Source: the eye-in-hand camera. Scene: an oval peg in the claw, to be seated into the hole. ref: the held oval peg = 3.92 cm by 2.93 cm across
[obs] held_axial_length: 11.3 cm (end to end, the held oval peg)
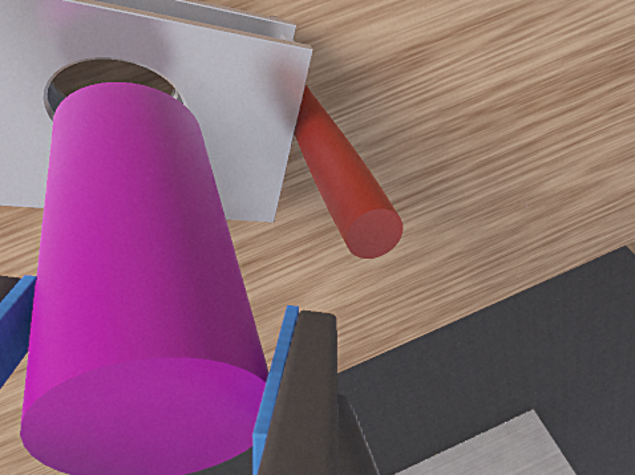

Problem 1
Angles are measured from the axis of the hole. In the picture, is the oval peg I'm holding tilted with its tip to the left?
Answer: No
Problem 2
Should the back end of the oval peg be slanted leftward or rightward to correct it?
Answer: It should be slanted rightward.
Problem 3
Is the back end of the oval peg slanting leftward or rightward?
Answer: It slants leftward.
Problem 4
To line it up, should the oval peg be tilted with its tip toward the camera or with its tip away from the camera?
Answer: Tilt it 3° with its tip toward the camera.
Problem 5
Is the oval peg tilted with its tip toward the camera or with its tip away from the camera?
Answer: It's tilted 3° with its tip away from the camera.
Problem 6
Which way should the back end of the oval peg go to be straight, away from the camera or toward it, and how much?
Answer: Away from the camera, 3 degrees.
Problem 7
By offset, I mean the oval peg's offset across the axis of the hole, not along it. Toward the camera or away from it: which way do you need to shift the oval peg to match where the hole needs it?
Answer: Away
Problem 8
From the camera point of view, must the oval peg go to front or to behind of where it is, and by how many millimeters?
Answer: To behind, 7 mm
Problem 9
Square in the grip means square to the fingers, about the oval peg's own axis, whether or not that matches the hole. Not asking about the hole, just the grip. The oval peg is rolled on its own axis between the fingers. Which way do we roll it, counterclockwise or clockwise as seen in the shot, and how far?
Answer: Counterclockwise, 7°
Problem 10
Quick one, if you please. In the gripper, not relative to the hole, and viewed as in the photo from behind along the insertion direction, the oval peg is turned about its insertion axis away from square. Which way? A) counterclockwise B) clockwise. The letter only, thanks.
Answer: B
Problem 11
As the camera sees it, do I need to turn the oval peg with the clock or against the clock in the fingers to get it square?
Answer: against
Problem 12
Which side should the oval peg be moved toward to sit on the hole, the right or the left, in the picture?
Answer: left
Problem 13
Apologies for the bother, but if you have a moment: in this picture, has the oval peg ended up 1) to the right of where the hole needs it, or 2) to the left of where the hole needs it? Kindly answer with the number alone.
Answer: 1
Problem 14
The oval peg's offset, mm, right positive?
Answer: 2 mm
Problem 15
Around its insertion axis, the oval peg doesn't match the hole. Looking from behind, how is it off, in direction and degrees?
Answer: Counter-clockwise by 3°
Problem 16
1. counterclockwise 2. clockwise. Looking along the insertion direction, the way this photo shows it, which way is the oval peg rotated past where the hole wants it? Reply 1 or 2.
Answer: 1
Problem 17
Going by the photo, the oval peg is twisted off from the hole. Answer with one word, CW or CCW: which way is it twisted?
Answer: CCW
